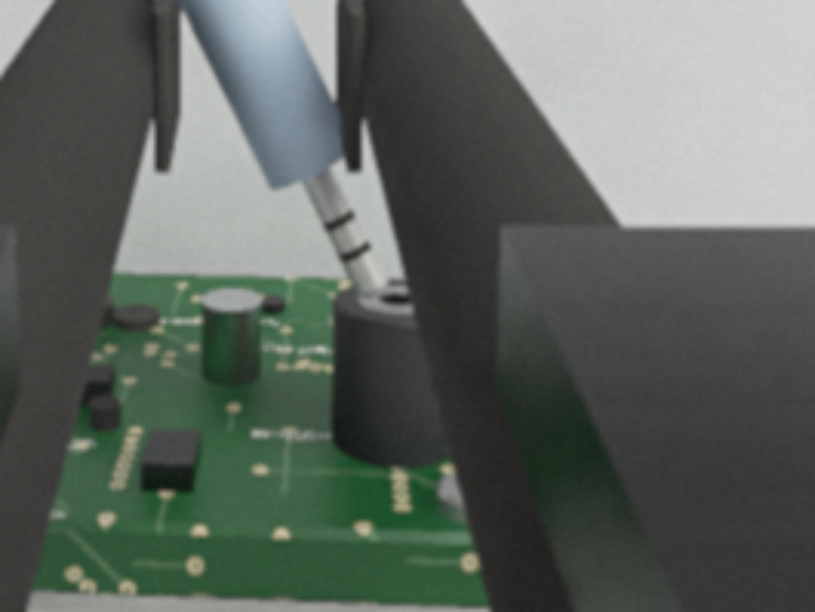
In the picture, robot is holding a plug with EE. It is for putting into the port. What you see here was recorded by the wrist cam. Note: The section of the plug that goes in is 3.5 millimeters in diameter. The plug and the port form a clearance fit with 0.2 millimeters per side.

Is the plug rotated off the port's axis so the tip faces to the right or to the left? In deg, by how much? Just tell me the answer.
right, 27°
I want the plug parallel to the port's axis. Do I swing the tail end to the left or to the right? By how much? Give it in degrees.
right, 27°
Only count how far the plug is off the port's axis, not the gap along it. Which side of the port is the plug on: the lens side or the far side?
the lens side
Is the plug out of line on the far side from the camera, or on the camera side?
On the camera side, 3.6 mm.
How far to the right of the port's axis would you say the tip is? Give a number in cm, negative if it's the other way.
-0.23
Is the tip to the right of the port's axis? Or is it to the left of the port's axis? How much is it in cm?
left, 0.23 cm
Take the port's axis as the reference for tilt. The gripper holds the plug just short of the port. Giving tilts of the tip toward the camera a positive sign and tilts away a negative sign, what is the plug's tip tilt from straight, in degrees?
+4°
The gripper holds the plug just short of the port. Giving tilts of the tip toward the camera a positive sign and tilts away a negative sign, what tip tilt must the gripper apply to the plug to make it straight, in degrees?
-4°
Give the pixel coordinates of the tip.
[374, 292]
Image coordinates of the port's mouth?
[396, 299]
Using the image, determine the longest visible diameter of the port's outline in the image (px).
37 px
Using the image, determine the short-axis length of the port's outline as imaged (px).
13 px
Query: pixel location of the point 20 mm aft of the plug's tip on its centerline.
[287, 114]
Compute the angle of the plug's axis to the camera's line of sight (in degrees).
76°
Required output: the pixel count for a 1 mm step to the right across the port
9.7
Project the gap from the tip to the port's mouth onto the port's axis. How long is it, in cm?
0.21 cm
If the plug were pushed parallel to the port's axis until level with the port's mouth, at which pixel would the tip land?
[374, 311]
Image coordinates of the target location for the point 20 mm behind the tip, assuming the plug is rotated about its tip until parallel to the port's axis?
[376, 98]
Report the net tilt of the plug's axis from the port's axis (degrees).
27°
